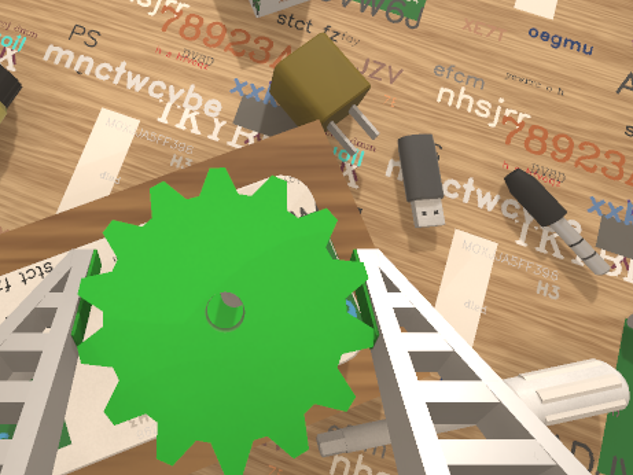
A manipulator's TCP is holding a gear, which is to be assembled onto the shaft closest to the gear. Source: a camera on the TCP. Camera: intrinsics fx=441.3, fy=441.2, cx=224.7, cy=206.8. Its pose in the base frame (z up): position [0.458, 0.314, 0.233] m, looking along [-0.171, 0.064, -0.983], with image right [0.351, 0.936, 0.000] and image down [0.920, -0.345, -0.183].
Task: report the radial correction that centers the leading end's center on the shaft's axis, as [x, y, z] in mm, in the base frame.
[-2.2, 2.9, 0.0]
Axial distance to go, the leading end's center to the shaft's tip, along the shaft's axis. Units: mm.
Can't tell exactly from nearly end-on: roughly 0 to 9 mm. A look from the side would settle it.
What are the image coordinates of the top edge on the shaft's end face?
(234, 285)
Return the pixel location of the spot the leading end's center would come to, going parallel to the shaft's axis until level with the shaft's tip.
(225, 308)
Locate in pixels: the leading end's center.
(225, 309)
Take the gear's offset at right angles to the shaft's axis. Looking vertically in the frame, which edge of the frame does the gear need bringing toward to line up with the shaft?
The top edge
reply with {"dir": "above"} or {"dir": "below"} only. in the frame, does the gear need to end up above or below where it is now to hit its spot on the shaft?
{"dir": "above"}
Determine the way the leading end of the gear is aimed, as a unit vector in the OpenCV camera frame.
[0.00, 0.18, 0.98]
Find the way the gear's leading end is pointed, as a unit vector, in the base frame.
[0.00, 0.00, -1.00]
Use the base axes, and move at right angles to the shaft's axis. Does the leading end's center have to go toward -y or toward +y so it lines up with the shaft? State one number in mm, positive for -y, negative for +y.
-3
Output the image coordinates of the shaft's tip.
(234, 293)
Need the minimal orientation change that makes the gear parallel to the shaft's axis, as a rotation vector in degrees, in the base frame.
[0, 0, 0]
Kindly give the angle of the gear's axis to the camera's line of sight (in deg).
3
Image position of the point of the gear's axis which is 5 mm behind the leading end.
(225, 311)
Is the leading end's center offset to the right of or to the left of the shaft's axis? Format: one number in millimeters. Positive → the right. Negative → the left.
-2
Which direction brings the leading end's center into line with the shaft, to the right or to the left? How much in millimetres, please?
2 mm right
